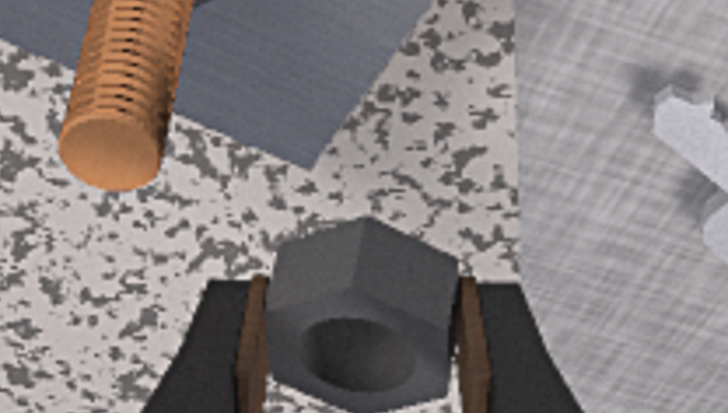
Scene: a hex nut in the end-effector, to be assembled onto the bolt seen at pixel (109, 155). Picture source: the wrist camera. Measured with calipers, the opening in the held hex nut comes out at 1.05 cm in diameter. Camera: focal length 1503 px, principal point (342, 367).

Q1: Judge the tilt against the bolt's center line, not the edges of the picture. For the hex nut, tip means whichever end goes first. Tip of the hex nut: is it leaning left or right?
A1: Right.
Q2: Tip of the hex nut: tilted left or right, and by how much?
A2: Right by 5.9°
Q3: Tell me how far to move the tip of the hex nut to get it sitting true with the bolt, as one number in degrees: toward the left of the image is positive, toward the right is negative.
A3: 5.9°
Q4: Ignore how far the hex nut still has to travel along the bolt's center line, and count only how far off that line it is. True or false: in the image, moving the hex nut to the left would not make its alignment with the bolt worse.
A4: True
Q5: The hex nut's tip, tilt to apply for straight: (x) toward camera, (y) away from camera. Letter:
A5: y
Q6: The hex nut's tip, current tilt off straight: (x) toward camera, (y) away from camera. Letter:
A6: x
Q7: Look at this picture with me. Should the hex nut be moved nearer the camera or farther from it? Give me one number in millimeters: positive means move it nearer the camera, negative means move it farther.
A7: +2 mm
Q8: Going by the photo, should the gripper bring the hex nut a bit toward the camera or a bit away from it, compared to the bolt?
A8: A bit toward the camera, 2 mm.
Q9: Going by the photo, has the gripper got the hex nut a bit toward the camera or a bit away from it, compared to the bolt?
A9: A bit away from the camera, 2 mm.
